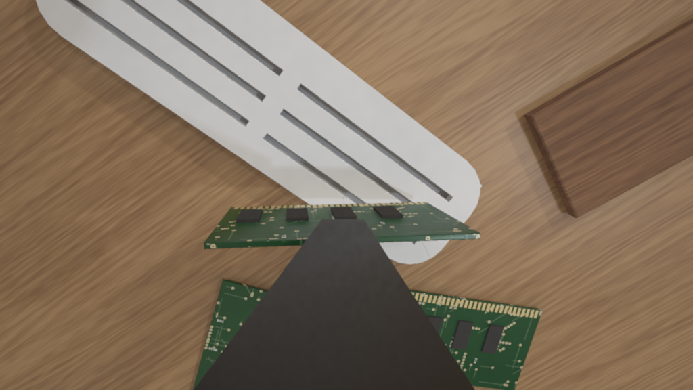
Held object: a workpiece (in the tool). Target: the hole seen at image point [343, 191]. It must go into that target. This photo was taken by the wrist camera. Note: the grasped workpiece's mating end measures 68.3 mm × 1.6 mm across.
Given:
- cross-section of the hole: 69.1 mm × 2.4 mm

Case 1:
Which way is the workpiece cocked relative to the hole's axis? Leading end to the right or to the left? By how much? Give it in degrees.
5° left
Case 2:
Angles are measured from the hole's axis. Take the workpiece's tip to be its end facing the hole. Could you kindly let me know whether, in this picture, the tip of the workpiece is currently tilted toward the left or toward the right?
The tip is tilted toward the left.
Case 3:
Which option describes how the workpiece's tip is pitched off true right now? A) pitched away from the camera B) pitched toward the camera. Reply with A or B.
A
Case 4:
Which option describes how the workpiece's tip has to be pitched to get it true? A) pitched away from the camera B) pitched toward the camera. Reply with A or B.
B
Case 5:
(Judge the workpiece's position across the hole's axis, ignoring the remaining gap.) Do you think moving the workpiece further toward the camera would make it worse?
No
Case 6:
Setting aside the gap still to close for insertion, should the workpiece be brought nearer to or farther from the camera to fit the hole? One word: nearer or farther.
nearer
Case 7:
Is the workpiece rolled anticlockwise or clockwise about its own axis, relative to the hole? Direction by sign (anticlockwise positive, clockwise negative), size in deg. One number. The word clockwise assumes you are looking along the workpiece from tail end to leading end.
36
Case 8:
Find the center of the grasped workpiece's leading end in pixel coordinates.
[331, 206]
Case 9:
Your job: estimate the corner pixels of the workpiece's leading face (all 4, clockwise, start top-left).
[235, 206], [422, 202], [422, 206], [235, 211]
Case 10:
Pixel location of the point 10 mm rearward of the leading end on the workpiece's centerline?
[334, 212]
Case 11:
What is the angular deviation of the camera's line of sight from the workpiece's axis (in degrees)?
13
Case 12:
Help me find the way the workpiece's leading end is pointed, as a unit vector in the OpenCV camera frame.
[-0.13, -0.17, 0.98]
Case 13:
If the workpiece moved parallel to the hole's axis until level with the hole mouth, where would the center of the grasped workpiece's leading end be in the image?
[331, 199]
